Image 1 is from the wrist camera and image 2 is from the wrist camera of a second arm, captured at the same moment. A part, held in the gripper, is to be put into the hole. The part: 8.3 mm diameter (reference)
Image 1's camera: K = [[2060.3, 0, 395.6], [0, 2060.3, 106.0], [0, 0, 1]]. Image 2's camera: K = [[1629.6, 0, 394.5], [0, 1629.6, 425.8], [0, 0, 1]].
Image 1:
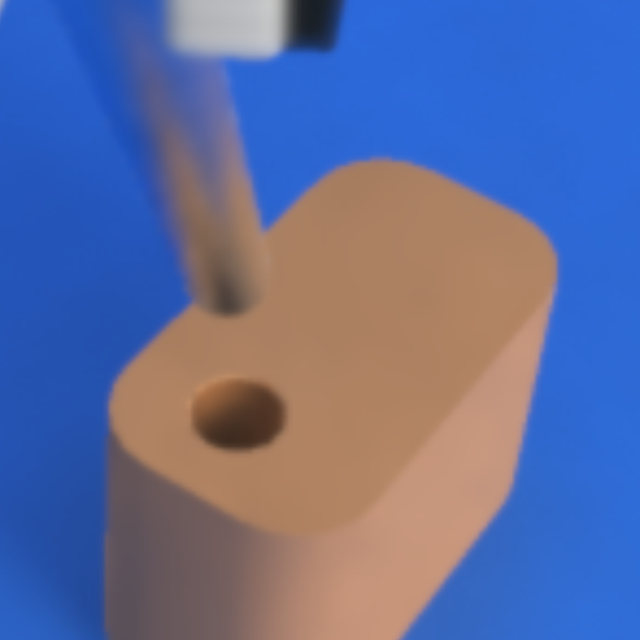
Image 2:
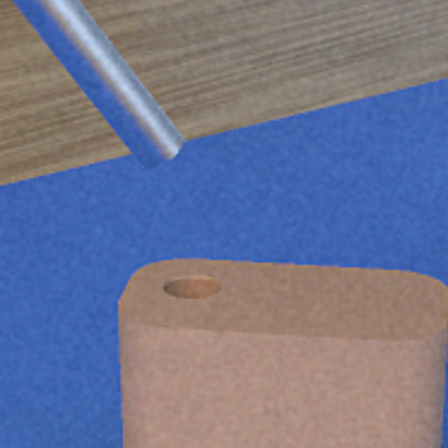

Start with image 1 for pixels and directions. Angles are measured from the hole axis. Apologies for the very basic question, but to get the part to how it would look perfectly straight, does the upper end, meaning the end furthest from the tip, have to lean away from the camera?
Yes

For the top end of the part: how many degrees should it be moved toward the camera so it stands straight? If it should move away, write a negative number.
-35°

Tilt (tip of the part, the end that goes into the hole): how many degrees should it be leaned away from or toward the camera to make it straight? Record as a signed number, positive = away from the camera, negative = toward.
-35°

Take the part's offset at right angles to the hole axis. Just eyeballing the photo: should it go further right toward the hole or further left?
It should go further right.

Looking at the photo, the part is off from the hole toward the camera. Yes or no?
Yes

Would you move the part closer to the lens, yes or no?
No

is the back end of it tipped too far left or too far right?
left

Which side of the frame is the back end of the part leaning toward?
Left
